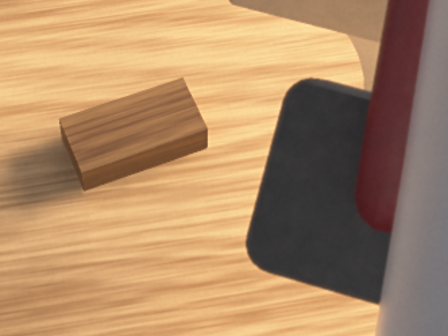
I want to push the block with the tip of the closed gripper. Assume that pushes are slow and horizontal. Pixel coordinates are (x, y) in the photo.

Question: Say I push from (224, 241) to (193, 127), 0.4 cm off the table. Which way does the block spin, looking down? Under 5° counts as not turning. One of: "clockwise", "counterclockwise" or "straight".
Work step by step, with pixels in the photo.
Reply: In the photo, it goes mostly up.
The center of mass is at (133, 133). Projected to the push's height, it's at (134, 137).
The push's line passes right of the center of mass.
Pushing up, right of the center of mass, turns it counterclockwise.
Answer: counterclockwise
